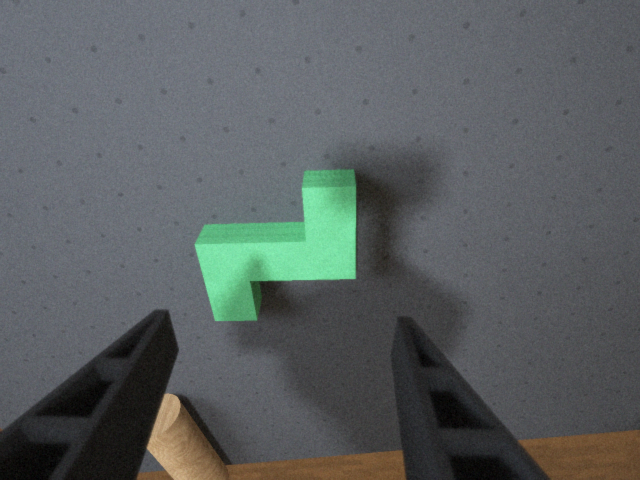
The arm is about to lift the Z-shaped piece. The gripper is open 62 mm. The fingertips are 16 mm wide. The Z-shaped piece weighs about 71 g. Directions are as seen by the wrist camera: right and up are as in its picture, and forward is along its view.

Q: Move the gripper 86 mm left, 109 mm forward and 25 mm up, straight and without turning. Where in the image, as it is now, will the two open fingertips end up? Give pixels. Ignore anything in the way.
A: (93, 240) and (203, 243)

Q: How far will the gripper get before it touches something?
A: About 129 mm

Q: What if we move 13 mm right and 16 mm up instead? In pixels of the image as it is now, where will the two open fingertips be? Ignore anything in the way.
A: (218, 272) and (438, 278)

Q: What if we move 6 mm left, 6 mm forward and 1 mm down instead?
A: (163, 327) and (371, 333)

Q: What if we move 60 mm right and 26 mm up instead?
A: (386, 236) and (607, 242)
